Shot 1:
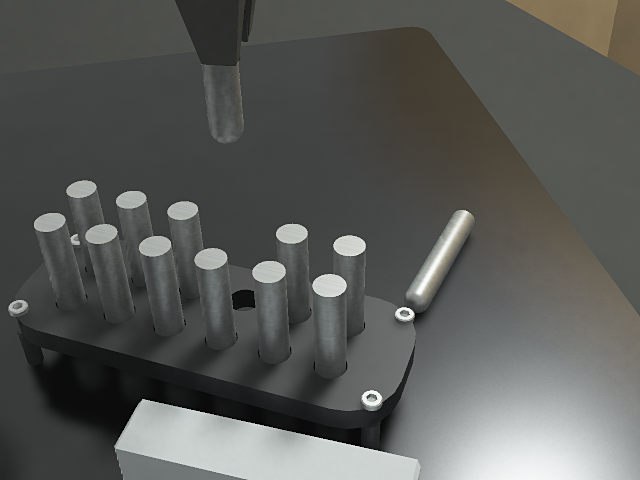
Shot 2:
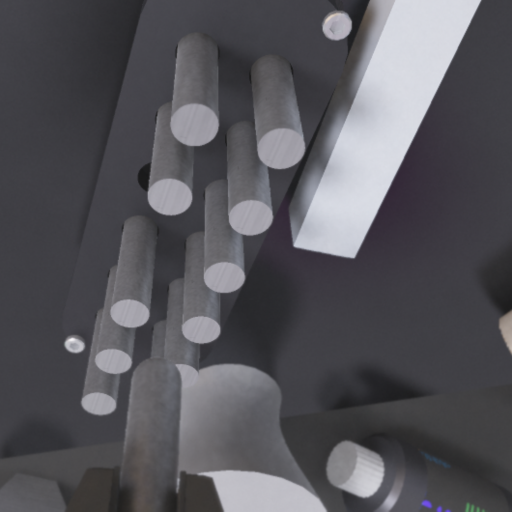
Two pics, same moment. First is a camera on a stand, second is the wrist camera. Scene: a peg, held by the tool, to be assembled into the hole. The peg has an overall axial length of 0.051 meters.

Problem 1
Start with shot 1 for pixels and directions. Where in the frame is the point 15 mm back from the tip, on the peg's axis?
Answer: (222, 87)

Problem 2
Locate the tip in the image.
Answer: (227, 140)

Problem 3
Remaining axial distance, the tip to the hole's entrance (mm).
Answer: 59 mm

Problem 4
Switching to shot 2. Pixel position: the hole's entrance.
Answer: (157, 178)

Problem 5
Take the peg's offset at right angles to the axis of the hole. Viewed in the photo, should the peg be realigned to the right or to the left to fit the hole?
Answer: Left

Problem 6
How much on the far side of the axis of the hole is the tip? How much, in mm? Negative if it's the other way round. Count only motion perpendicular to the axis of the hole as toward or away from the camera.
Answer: -1

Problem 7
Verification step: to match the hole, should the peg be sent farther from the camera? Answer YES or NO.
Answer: YES

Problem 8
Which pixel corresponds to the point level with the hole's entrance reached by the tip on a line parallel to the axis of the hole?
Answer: (172, 176)

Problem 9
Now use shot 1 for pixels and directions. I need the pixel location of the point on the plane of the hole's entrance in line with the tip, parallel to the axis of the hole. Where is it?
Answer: (244, 309)

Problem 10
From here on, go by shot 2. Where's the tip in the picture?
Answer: (158, 363)

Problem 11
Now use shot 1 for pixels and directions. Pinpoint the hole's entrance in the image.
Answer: (244, 300)

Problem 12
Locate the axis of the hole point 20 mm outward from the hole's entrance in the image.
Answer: (239, 248)

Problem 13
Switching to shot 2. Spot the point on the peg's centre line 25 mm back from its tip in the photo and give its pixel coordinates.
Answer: (148, 491)

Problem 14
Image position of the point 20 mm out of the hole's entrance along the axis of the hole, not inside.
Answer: (151, 230)
